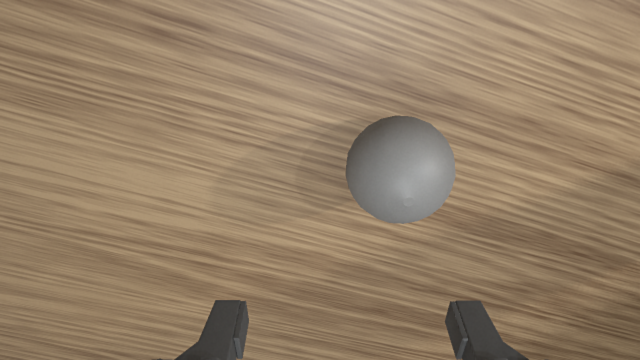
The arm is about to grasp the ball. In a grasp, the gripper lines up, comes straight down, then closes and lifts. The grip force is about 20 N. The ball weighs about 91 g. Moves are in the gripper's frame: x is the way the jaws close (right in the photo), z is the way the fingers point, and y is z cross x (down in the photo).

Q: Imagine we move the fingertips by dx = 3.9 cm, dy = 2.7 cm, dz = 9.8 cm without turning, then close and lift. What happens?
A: It slips out of the fingers as they lift.
